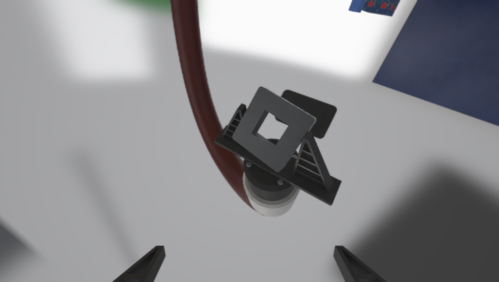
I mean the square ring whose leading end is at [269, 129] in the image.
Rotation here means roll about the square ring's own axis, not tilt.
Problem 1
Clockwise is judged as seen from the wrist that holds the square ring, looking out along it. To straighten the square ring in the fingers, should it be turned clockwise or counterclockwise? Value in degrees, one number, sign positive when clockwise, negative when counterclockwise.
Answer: 10
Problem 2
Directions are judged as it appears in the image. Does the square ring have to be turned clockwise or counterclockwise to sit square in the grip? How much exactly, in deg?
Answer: Counterclockwise, 10°
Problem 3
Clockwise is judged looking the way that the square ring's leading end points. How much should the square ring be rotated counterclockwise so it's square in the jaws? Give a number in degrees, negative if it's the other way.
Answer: -10
